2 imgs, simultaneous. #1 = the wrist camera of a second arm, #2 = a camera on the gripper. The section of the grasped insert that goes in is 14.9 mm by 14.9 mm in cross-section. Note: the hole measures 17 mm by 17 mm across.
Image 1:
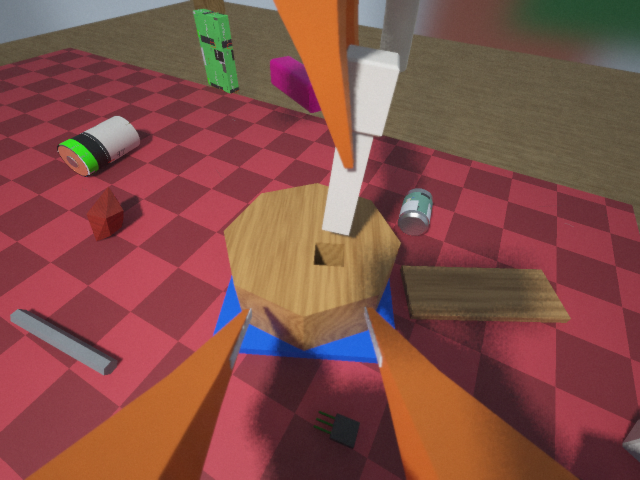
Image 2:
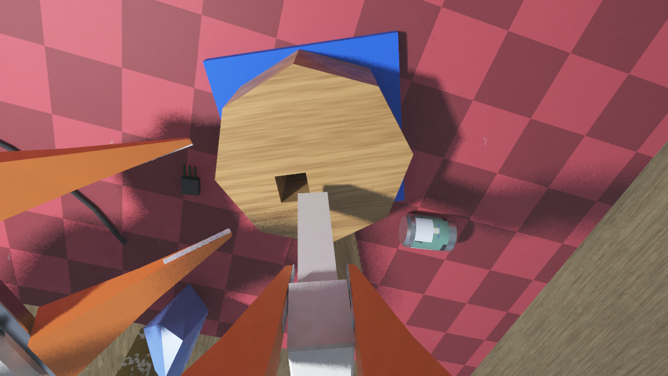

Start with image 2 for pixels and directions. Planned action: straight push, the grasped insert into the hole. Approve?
Not yet. Swing the grasped insert's rear end 4 degrees left and 4 degrees toward the camera, pivoting on its tip. Turn it 8 degrees counterclockwise, as seen from its rear end. Move the grasped insert 11.4 mm left. Then guide it straight in.
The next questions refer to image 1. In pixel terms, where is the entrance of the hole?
(329, 254)
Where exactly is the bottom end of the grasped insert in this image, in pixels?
(336, 225)
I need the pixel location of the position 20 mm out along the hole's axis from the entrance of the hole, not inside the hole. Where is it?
(331, 229)
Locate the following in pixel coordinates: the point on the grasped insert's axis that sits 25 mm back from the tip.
(344, 188)
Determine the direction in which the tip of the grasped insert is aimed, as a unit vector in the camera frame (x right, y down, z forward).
[-0.12, 0.71, 0.69]
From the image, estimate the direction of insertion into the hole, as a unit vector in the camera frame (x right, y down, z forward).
[-0.03, 0.68, 0.73]
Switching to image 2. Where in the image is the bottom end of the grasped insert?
(313, 203)
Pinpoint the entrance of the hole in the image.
(293, 188)
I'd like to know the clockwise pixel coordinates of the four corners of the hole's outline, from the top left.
(274, 176), (305, 172), (311, 199), (281, 202)
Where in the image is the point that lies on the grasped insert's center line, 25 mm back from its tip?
(314, 236)
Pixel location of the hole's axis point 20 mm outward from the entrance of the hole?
(289, 208)
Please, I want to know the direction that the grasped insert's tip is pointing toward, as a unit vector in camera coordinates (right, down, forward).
[-0.08, -0.57, 0.82]
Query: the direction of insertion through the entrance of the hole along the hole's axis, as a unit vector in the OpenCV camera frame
[-0.02, -0.51, 0.86]
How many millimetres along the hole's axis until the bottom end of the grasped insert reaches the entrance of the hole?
12.7 mm
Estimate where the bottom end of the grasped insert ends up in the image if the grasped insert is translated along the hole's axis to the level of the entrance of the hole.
(313, 190)
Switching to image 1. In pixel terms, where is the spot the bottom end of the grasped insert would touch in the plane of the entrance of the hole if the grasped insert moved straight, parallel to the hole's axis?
(335, 240)
